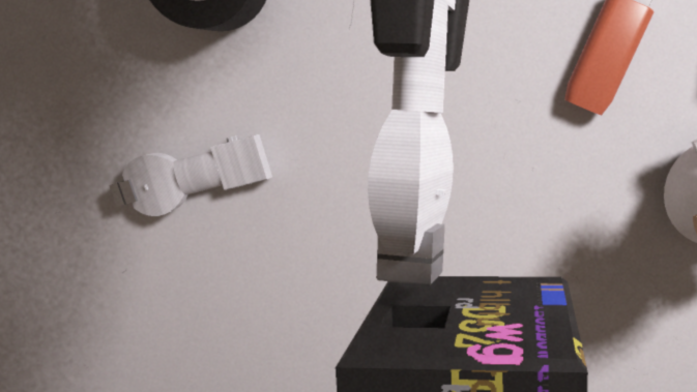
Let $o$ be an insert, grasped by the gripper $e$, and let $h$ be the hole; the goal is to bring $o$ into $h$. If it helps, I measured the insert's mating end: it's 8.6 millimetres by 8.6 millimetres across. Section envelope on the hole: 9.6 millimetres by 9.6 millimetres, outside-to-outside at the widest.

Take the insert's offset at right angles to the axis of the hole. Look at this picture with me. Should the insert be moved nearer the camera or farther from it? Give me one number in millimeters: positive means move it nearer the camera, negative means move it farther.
+4.6 mm
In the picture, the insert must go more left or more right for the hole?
More right
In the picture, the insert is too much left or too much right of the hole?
Too much left
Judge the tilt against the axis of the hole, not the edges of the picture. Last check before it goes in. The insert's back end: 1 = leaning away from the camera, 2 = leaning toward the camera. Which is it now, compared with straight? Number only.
1
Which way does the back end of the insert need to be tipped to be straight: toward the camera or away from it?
The back end needs to be tipped toward the camera.
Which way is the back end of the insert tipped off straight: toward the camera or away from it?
The back end is tipped away from the camera.
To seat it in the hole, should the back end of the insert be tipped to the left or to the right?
left
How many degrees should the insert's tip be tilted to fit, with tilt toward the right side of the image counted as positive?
4.7°
